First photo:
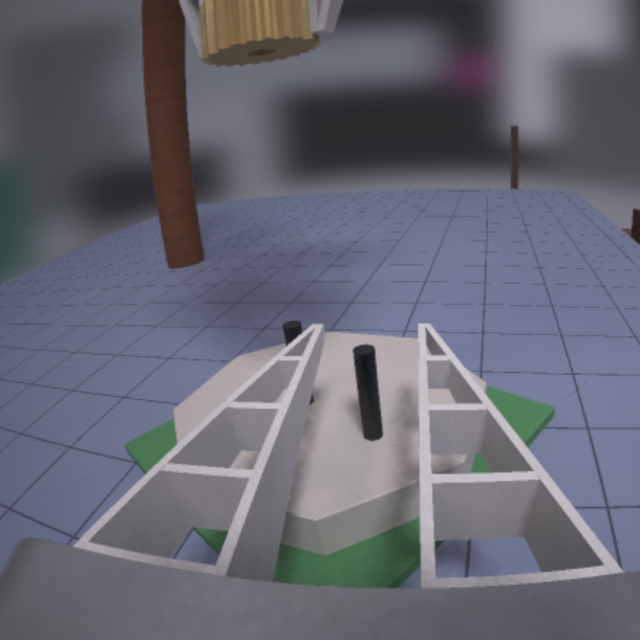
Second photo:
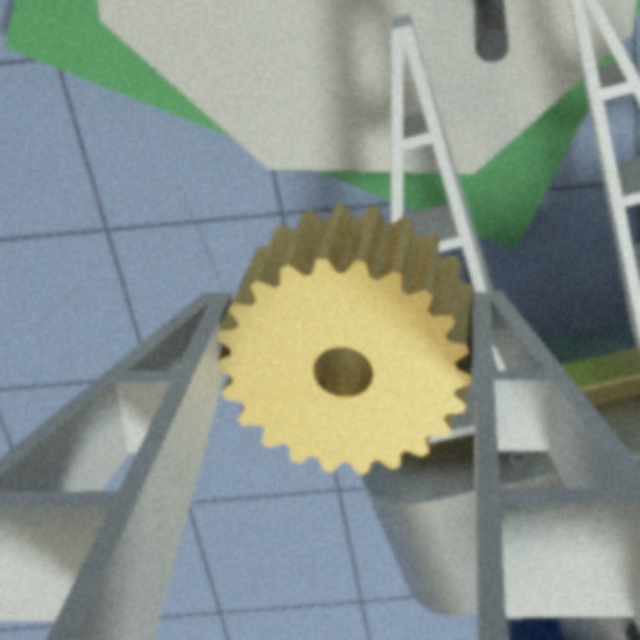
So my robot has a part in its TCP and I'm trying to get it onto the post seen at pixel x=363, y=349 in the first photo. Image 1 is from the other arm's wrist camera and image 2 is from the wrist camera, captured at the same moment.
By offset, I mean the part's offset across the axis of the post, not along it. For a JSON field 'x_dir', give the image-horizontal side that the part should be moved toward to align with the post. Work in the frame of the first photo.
right

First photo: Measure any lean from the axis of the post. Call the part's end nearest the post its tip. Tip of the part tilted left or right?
Right

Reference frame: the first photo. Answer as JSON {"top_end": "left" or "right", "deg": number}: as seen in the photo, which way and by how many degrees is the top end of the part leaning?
{"top_end": "left", "deg": 2}
